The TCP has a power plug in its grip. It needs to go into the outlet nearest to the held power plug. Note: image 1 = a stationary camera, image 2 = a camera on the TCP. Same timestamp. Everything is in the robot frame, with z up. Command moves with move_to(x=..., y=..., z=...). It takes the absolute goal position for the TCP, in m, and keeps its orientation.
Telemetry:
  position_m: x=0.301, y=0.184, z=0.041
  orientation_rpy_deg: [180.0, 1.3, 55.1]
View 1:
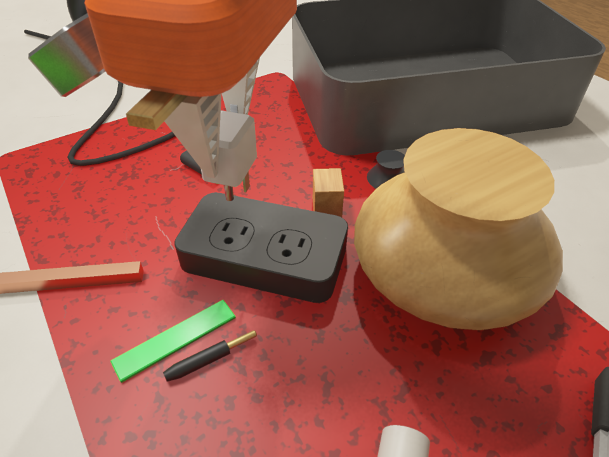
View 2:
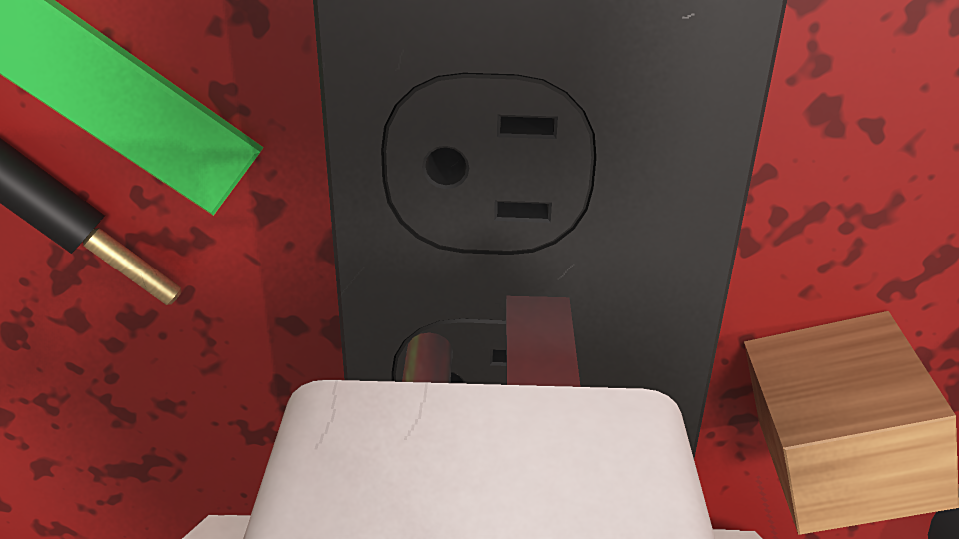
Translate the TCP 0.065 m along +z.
move_to(x=0.301, y=0.184, z=0.106)
